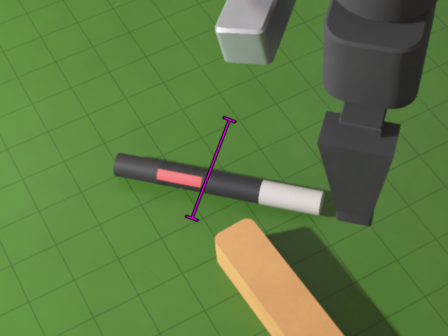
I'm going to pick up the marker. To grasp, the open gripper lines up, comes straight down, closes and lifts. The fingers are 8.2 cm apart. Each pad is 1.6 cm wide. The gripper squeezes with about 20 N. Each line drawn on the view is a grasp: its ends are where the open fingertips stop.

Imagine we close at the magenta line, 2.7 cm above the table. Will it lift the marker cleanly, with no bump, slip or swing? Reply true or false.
false
